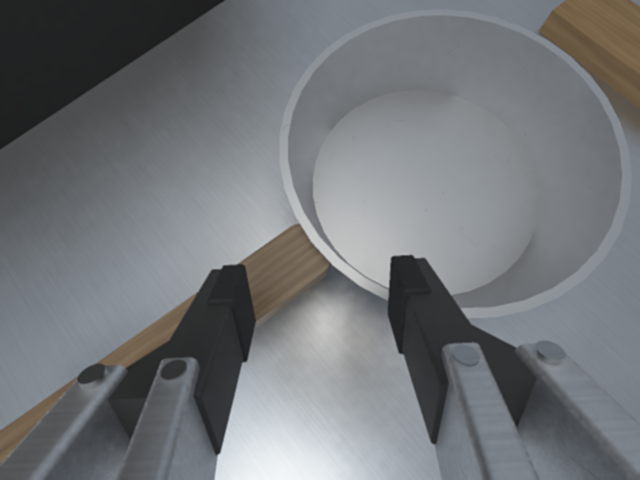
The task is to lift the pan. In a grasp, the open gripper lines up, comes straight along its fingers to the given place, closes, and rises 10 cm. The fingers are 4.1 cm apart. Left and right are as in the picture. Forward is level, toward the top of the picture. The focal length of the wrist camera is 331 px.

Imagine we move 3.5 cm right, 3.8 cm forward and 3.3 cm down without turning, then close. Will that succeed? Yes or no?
No
